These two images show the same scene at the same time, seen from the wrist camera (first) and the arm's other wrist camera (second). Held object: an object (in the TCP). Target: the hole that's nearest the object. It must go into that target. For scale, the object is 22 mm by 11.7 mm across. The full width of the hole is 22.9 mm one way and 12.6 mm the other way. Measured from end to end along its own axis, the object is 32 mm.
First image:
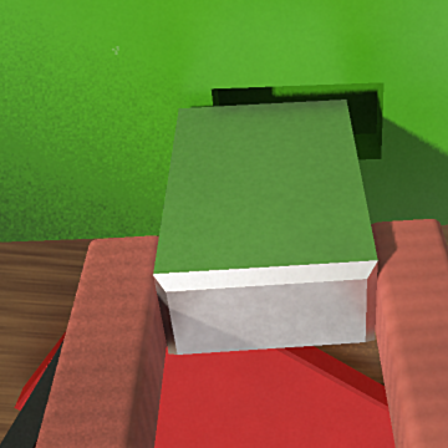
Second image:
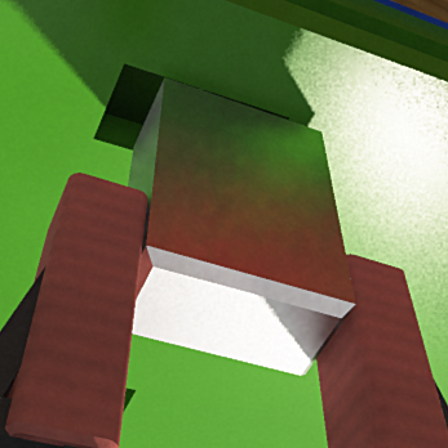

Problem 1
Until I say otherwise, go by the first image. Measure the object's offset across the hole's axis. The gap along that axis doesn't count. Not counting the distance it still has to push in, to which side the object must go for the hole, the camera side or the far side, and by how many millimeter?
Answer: To the camera side, 1.3 mm.
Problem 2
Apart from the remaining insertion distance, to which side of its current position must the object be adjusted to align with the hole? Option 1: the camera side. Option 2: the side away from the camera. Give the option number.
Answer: 1
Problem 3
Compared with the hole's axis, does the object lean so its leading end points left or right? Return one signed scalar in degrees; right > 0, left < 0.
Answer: -2
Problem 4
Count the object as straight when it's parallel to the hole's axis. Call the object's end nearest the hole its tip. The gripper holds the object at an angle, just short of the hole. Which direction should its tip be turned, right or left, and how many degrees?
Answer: Right, 2 degrees
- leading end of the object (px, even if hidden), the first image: (265,135)
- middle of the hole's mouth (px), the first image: (299,125)
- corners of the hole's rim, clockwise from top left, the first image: (211,88), (383,82), (381,159), (219,165)
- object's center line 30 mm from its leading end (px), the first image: (269,300)
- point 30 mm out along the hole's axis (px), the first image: (304,286)
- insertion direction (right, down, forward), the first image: [-0.03, -0.54, 0.84]
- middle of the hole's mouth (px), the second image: (191,128)
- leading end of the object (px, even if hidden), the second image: (227,134)
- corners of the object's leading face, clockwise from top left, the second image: (170,82), (309,130), (279,180), (146,137)
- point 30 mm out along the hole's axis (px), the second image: (191,303)
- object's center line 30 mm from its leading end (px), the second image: (231,306)
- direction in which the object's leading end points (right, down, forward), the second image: [-0.06, -0.54, 0.84]
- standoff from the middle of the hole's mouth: 0.5 mm
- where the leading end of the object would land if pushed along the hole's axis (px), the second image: (227,132)
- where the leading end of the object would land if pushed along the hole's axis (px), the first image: (265,133)
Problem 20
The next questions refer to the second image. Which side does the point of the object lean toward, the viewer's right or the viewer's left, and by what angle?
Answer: The viewer's right, 2°
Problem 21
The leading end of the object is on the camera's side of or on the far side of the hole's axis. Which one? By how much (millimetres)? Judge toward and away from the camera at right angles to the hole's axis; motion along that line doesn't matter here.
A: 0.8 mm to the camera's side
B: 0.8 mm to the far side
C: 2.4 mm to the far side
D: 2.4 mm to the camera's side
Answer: B
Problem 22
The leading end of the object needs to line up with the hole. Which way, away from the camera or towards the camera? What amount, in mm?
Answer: towards, 0.8 mm
